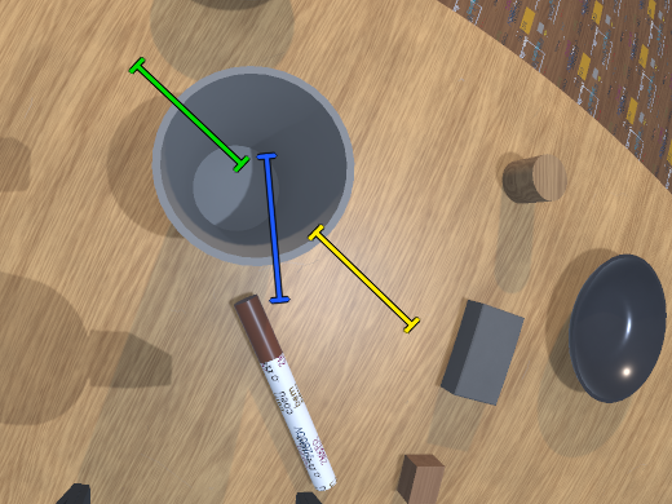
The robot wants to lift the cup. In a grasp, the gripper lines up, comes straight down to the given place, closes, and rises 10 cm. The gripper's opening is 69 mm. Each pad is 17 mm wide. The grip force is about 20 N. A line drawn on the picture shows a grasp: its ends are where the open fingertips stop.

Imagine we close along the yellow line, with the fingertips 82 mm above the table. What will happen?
A finger hits the cup on the way in.
